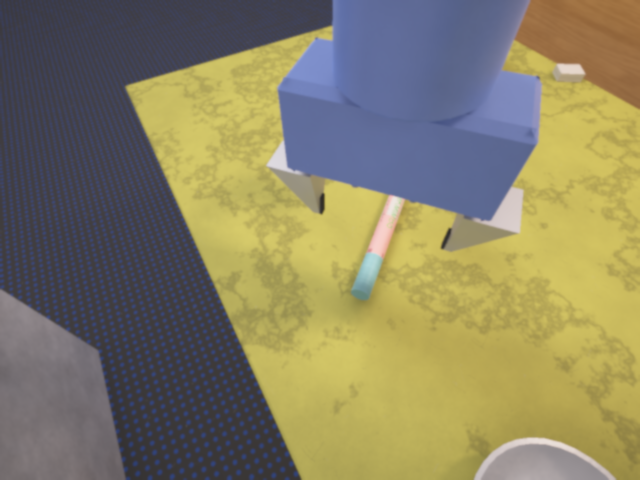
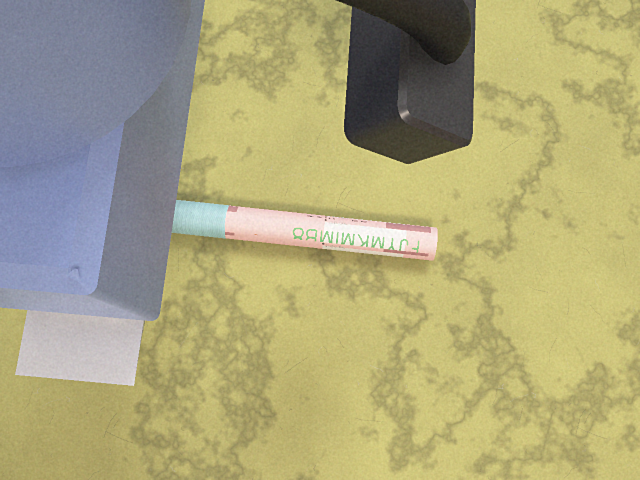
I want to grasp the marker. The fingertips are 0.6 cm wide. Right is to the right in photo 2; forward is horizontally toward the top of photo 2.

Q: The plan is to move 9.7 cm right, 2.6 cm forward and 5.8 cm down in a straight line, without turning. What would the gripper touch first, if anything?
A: Nothing
